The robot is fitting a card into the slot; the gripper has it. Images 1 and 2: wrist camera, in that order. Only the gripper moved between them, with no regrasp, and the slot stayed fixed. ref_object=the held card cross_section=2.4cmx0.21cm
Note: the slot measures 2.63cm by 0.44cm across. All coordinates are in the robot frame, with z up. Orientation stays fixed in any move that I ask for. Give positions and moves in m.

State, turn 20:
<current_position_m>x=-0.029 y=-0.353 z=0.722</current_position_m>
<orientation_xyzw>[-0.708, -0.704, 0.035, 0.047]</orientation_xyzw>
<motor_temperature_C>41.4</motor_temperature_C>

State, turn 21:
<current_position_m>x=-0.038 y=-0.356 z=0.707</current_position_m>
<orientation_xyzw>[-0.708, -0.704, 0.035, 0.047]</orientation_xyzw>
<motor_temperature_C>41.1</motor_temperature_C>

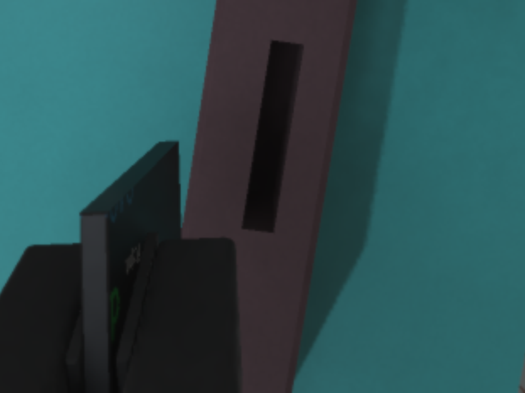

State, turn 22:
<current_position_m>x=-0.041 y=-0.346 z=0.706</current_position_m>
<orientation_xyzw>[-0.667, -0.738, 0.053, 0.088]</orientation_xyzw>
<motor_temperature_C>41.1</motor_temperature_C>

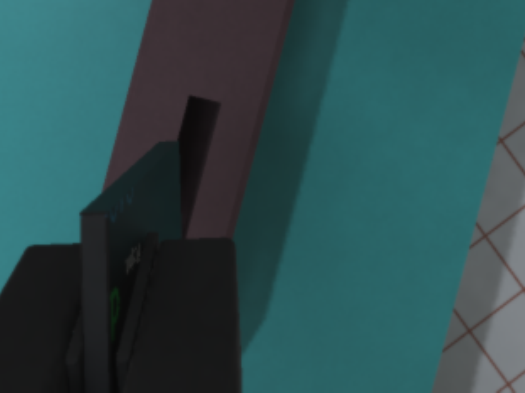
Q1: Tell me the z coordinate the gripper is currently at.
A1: 0.706

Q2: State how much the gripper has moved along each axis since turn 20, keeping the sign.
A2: x=-0.012 y=0.007 z=-0.016
